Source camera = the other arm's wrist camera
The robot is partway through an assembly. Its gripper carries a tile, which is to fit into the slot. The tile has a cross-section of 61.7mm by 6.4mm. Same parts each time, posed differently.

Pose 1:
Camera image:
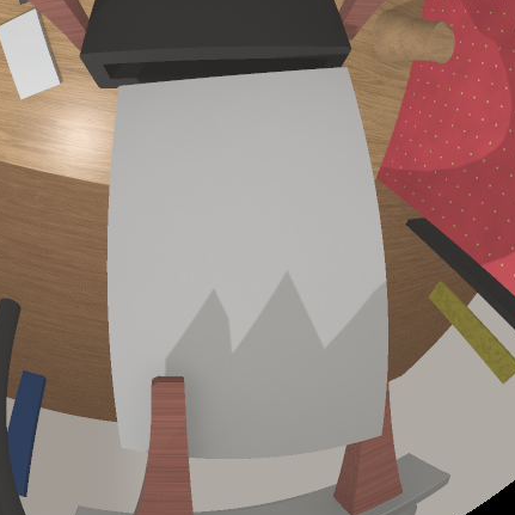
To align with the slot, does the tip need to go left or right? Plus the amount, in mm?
4.3 mm left
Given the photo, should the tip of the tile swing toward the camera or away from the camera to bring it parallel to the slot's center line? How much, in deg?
0 degrees
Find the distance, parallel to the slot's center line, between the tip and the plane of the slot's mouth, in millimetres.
5.1 mm

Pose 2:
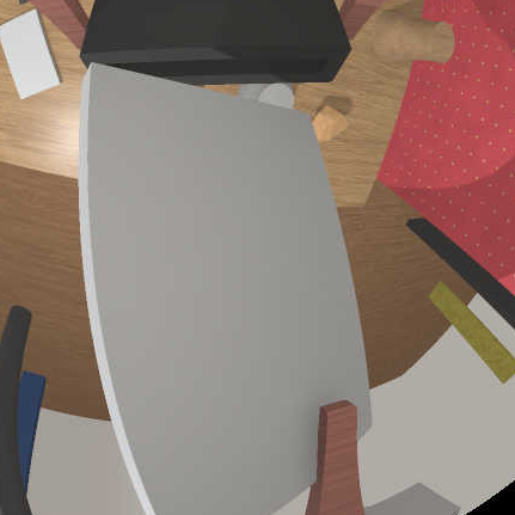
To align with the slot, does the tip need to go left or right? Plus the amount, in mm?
0.4 mm left
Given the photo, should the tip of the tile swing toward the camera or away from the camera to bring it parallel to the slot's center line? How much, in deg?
1 degree toward
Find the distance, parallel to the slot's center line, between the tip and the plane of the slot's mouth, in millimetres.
14.3 mm

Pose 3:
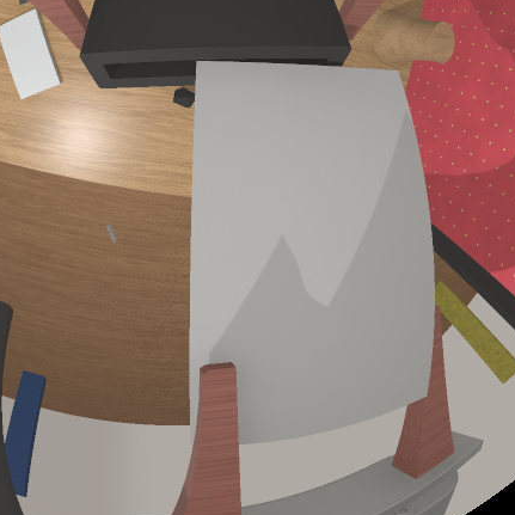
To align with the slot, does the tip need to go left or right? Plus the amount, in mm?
24.7 mm left
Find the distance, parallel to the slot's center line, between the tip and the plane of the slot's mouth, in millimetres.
1.3 mm

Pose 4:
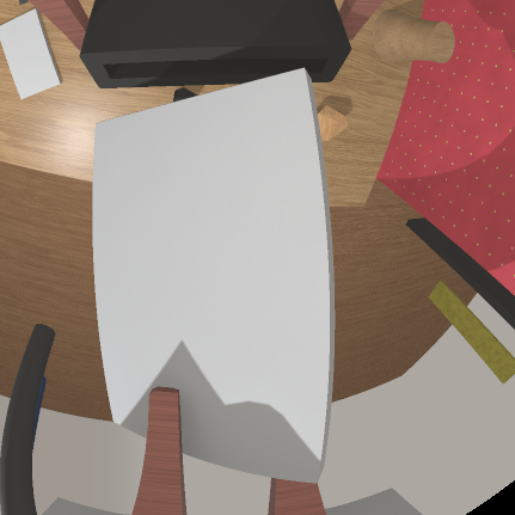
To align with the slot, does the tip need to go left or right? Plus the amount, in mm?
8.4 mm right
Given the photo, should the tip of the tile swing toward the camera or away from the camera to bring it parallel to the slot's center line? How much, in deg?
6 degrees away
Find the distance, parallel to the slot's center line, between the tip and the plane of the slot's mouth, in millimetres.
12.6 mm

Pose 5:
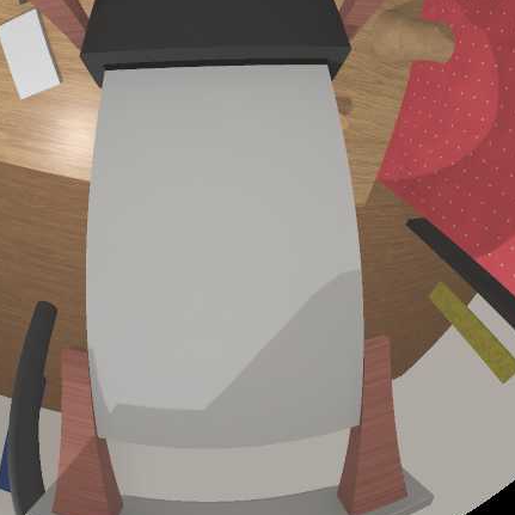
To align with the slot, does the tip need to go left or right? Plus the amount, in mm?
0.0 mm
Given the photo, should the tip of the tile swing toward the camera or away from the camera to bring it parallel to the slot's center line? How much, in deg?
0 degrees
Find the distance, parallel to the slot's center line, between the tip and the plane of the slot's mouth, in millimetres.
1.5 mm

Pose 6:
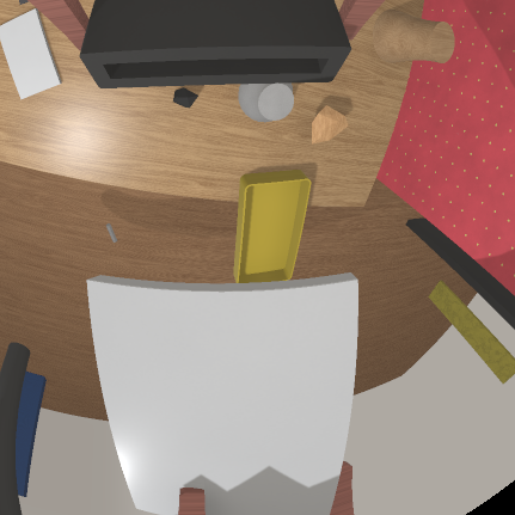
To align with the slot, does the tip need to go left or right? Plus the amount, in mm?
2.7 mm right
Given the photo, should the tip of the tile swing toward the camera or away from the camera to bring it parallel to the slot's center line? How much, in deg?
8 degrees away
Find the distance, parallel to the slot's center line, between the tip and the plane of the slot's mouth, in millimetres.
56.1 mm

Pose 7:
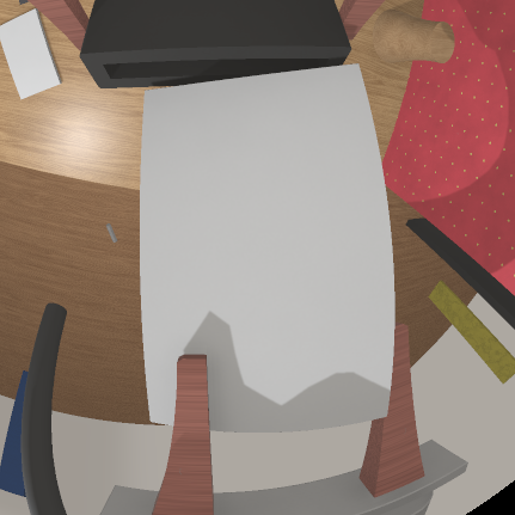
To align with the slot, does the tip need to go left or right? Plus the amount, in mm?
9.2 mm left
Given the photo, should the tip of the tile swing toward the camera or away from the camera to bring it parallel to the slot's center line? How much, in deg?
3 degrees away
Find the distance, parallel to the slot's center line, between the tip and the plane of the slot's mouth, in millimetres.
2.8 mm
